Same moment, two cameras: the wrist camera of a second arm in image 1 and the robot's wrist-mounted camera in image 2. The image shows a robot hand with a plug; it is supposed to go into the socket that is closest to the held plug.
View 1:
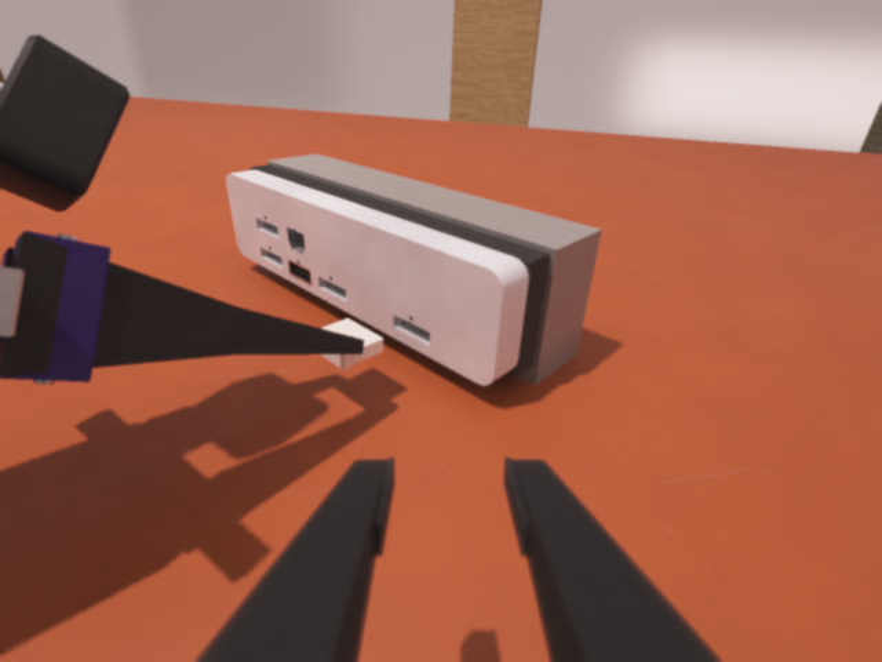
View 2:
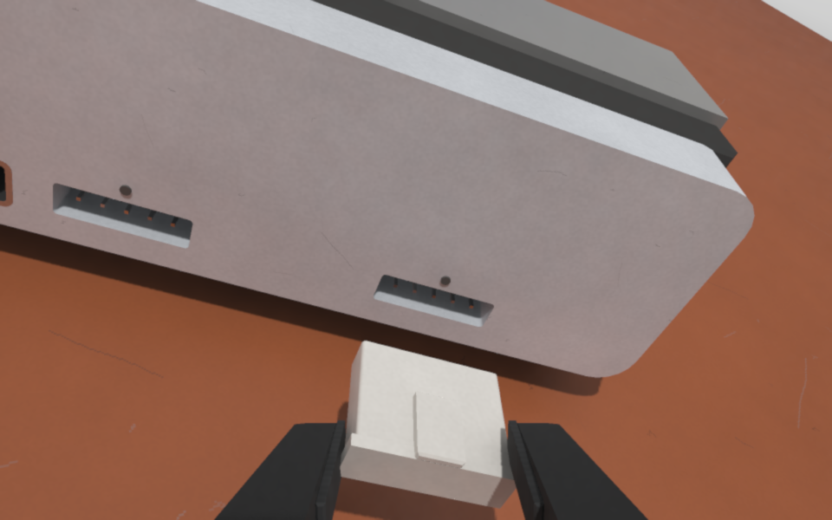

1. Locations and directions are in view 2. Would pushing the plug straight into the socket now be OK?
No. Tilt the plug's rear end 2° away from the viewer, pivoting on its leading end. Move the plug 2.0 mm to the right and 6.5 mm away from the viewer. Then guide it straight in.
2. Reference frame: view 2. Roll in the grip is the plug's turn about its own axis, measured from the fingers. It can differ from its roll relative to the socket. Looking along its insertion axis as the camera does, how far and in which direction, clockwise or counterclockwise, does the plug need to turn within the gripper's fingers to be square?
It needs to turn 21° counterclockwise in the fingers.
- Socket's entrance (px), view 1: [411, 329]
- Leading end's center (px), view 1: [365, 334]
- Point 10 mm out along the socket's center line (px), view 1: [395, 337]
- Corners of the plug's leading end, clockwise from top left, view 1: [347, 317], [383, 338], [383, 351], [347, 331]
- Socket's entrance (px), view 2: [434, 301]
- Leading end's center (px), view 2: [424, 369]
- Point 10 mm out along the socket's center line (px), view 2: [435, 337]
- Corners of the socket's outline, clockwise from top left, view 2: [383, 273], [495, 305], [481, 327], [372, 298]
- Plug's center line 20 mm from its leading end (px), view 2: [429, 472]
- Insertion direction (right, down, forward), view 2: [0.00, -0.63, 0.78]
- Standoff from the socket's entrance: 23.8 mm
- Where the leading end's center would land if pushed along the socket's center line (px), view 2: [423, 277]
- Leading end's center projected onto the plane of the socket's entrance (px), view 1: [404, 316]
